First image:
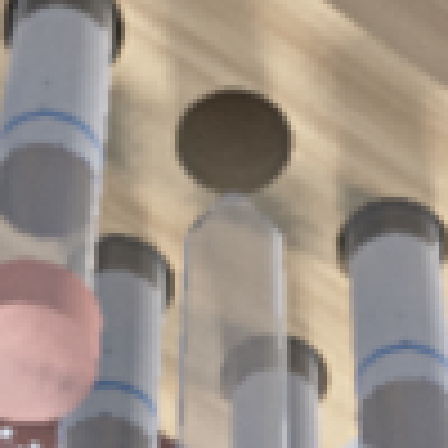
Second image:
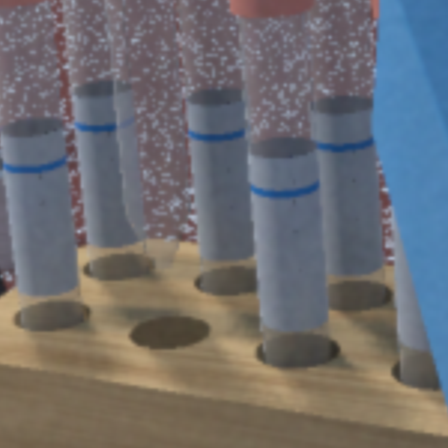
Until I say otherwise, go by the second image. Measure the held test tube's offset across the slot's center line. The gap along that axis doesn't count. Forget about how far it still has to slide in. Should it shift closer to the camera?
Yes
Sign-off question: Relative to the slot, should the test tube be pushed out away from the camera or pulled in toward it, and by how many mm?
In toward the camera, 1 mm
